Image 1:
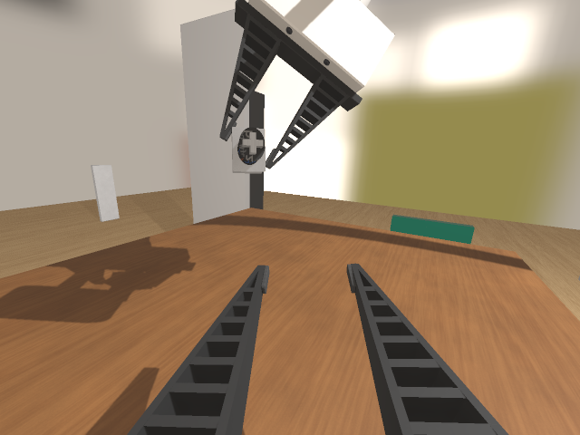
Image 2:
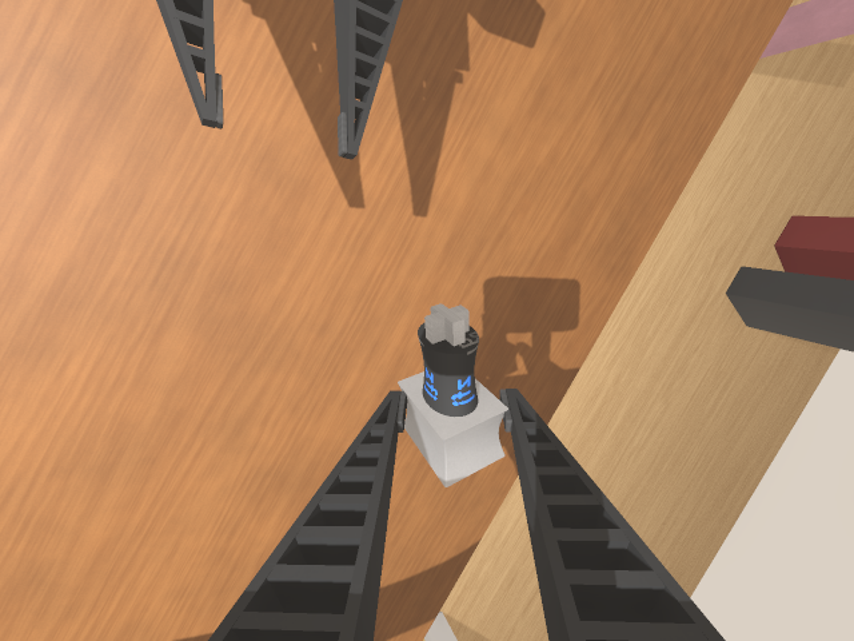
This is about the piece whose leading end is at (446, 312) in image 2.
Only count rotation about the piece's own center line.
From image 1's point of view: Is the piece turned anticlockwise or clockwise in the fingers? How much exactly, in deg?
31.3° anticlockwise
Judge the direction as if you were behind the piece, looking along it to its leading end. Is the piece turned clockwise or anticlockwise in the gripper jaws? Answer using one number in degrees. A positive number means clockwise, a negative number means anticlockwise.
31.3
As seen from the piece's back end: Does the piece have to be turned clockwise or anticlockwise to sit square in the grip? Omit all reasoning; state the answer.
Anticlockwise
